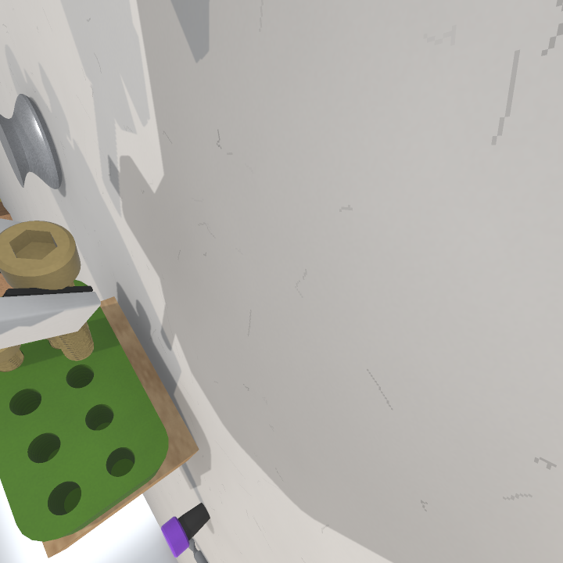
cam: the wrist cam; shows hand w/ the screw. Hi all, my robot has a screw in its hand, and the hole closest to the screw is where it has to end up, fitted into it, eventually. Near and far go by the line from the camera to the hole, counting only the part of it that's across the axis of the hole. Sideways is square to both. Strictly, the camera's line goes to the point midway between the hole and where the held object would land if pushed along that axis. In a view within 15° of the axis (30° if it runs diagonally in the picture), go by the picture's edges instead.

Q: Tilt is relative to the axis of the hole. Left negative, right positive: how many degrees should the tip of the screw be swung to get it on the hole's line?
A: -2°
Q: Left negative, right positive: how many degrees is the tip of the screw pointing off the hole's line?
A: 2°
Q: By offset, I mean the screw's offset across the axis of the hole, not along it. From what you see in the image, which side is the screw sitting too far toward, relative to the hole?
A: The right
